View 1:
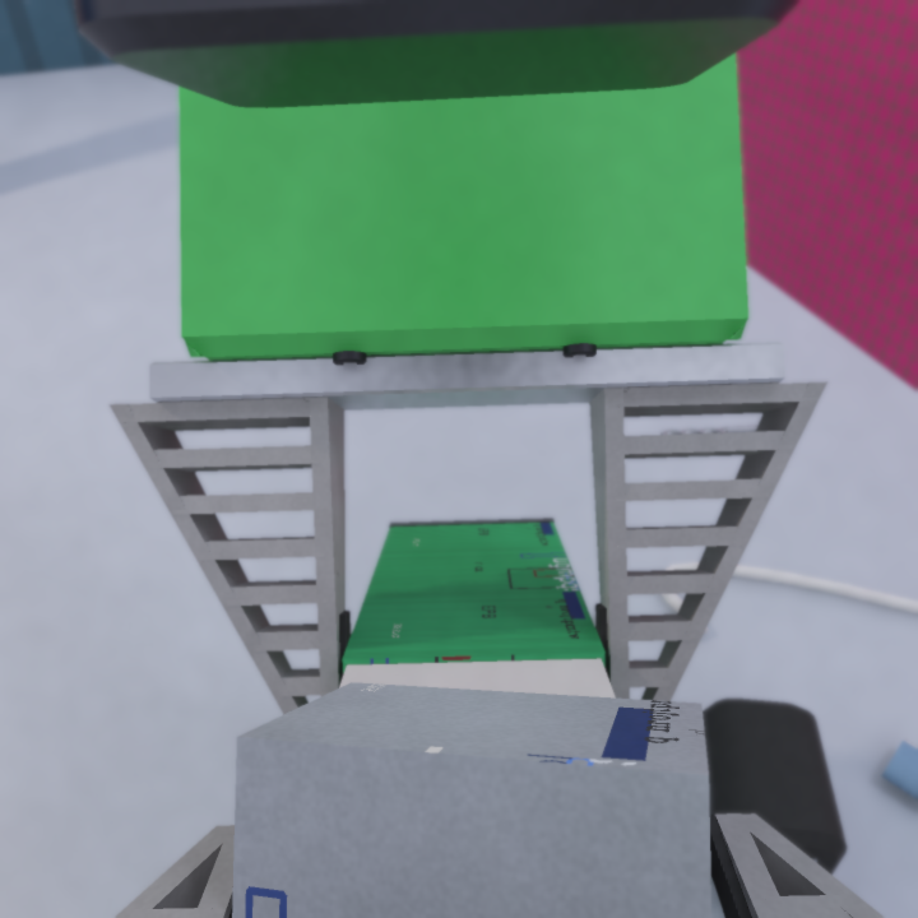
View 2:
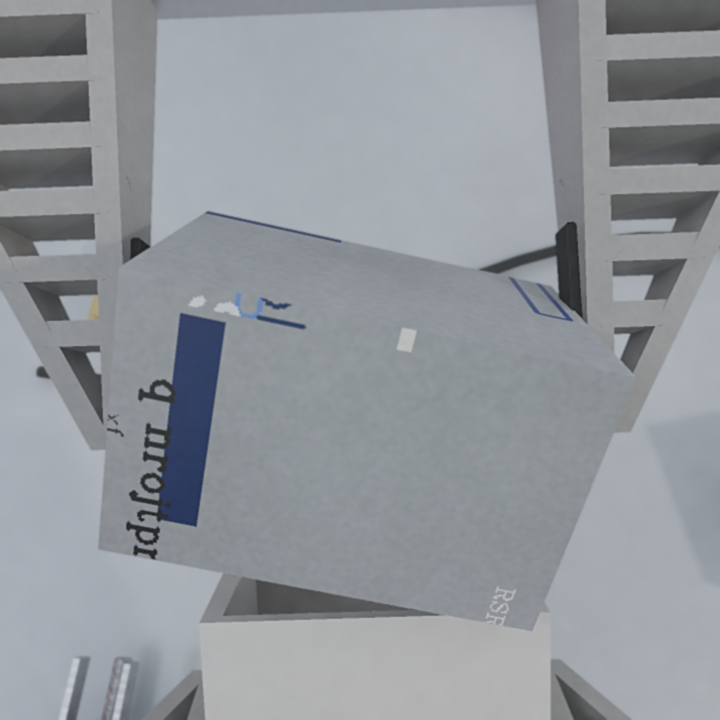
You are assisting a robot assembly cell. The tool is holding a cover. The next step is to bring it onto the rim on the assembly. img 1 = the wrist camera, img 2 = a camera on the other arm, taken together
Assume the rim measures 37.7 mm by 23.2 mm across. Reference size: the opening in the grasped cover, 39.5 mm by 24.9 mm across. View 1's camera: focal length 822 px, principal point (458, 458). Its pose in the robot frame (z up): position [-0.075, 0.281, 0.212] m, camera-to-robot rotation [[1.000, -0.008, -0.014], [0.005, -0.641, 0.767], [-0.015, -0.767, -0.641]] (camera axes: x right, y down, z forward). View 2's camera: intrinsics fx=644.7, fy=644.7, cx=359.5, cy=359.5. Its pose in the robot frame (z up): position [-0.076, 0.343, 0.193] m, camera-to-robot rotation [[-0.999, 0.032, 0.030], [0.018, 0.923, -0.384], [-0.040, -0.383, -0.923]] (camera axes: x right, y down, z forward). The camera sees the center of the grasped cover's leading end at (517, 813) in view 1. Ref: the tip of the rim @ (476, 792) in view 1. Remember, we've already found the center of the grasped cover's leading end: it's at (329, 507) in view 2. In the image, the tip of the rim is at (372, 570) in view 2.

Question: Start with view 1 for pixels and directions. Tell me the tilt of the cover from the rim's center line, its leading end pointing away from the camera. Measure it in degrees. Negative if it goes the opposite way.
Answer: 16

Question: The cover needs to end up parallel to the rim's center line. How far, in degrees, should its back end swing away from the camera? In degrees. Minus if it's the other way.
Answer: 16

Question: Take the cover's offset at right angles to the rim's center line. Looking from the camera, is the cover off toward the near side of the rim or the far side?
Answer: Near side

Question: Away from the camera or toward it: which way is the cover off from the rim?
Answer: toward

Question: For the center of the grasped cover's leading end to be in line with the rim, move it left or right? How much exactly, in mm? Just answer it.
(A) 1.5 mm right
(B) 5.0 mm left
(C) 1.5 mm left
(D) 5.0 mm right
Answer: B

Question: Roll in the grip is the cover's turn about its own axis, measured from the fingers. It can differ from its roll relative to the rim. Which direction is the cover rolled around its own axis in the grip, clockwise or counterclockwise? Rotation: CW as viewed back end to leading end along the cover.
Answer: Clockwise

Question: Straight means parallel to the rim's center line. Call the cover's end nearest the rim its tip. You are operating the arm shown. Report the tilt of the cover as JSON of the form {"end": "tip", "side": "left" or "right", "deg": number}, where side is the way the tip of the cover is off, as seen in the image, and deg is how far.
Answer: {"end": "tip", "side": "right", "deg": 14}
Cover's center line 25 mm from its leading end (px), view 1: (464, 905)
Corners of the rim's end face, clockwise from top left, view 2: (239, 538), (503, 530), (550, 612), (198, 623)
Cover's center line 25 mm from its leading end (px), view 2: (375, 311)
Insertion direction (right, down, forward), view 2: [0.04, 0.99, 0.12]
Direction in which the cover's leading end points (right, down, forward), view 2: [-0.21, 0.91, 0.37]
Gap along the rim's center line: 9.4 mm
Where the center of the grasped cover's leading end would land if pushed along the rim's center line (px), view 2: (332, 582)
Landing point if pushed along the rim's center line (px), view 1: (513, 769)
